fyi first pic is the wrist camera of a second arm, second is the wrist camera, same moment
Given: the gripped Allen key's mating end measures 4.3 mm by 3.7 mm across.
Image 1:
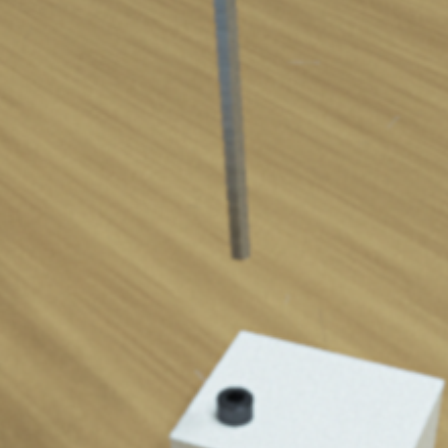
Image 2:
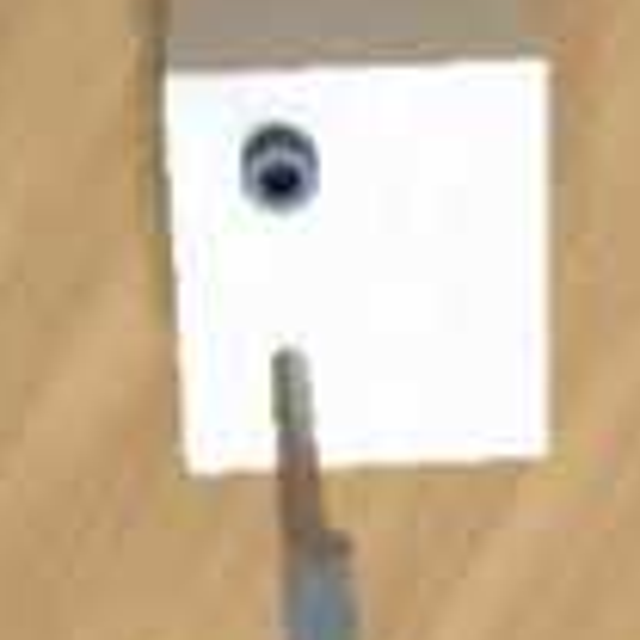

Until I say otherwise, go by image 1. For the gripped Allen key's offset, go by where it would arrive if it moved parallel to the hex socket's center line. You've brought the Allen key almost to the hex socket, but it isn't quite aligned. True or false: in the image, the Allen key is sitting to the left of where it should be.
False
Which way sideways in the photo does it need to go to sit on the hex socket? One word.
left
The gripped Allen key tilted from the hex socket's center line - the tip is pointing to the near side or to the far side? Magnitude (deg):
2° to the near side
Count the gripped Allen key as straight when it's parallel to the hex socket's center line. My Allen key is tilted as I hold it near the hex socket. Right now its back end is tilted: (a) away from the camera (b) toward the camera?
a
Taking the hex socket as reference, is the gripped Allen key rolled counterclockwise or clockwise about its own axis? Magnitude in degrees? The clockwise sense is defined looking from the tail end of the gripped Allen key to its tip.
Unclear from this view: somewhere between 21° clockwise and 15° counterclockwise. A closer look or another angle would help.
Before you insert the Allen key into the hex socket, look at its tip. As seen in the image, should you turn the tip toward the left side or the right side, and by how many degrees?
The left side, 3 degrees
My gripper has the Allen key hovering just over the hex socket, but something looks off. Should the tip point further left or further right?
Further left.
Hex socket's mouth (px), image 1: (235,396)
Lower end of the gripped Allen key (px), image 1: (240,256)
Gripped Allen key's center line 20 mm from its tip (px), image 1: (234,160)
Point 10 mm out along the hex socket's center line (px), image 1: (235,359)
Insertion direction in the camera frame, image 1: [0.02, 0.74, 0.67]
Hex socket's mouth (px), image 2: (280,181)
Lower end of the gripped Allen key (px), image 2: (289,363)
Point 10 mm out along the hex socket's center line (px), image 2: (282,225)
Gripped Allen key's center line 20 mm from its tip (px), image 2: (298,472)
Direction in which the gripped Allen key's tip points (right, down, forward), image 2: [-0.05, -0.32, 0.95]
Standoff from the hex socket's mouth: 35 mm
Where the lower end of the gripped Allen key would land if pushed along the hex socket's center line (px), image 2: (282,190)
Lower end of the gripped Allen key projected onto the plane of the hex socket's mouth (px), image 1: (240,397)
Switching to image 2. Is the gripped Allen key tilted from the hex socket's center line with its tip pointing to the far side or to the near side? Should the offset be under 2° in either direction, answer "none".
Far side
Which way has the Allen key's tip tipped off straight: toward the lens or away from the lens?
Away from the lens, by 4°.
